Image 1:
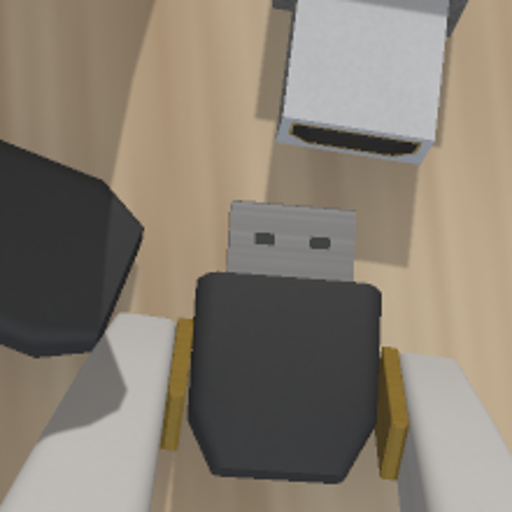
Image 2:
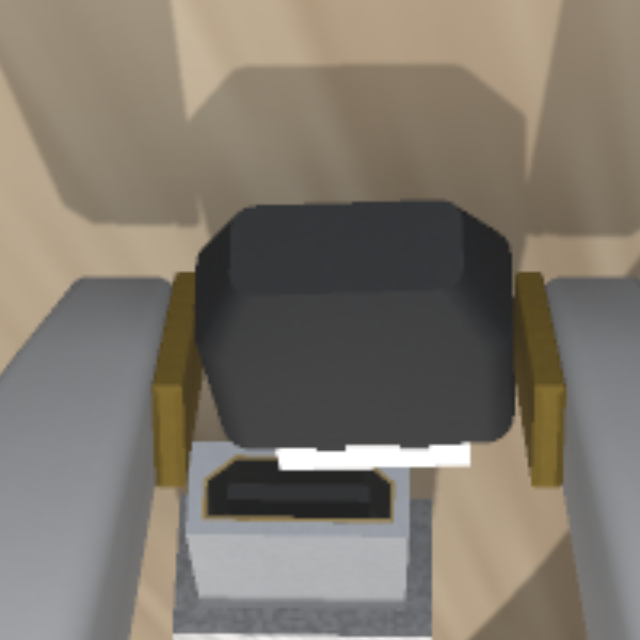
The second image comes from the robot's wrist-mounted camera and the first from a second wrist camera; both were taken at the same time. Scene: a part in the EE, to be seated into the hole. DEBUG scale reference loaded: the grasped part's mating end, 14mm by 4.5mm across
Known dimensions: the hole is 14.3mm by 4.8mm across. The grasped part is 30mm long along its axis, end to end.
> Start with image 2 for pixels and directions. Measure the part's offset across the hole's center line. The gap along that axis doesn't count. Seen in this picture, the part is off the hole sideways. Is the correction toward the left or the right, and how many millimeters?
Toward the left, 6 mm
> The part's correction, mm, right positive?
-6 mm
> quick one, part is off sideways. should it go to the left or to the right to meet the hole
to the left
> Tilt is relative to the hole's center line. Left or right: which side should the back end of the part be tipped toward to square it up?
Right
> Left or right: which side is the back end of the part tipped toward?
Left
